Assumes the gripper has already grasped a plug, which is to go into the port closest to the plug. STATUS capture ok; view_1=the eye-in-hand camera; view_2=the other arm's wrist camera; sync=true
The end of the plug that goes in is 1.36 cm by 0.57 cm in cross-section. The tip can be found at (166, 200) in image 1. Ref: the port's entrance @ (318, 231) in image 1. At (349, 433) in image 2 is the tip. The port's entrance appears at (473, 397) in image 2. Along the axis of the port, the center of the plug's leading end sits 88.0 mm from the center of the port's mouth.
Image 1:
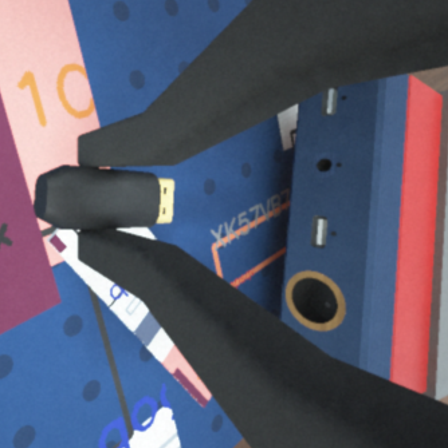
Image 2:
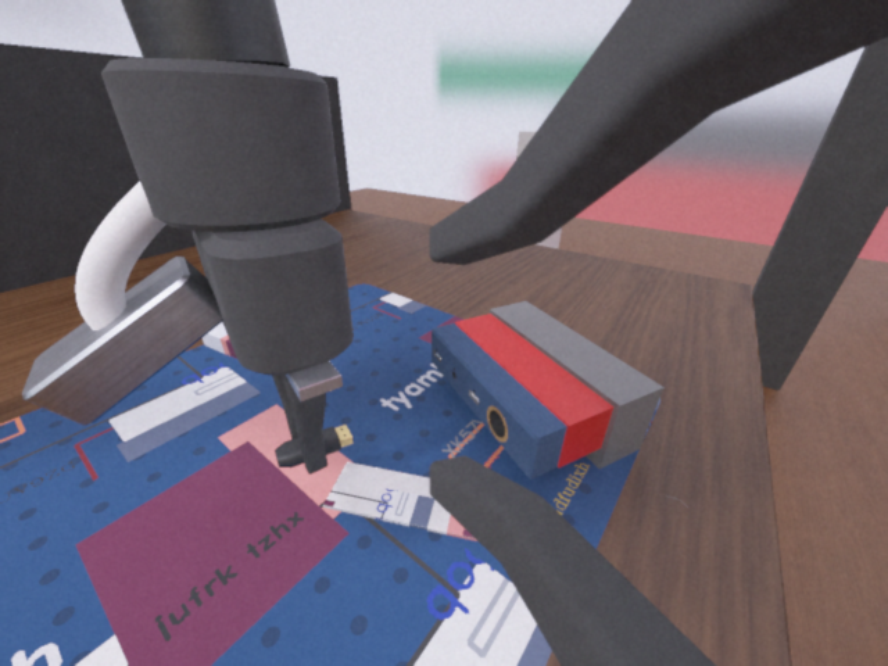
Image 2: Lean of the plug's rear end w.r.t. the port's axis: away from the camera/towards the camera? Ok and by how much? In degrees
Towards, 6°

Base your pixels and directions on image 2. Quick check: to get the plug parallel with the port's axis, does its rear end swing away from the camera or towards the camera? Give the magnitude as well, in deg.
Away, 6°

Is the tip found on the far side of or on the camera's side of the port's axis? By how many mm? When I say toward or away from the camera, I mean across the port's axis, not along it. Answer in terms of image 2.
Far side, 3.0 mm

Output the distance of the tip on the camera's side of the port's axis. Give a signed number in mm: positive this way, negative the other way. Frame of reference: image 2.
-3.0
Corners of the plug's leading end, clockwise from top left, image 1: (161, 178), (174, 178), (172, 223), (158, 221)
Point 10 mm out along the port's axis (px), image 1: (305, 230)
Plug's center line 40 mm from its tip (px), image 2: (281, 456)
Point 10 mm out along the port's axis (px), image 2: (461, 401)
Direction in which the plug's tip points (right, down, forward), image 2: [0.85, -0.20, 0.49]
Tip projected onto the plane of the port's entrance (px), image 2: (470, 393)
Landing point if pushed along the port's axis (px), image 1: (319, 221)
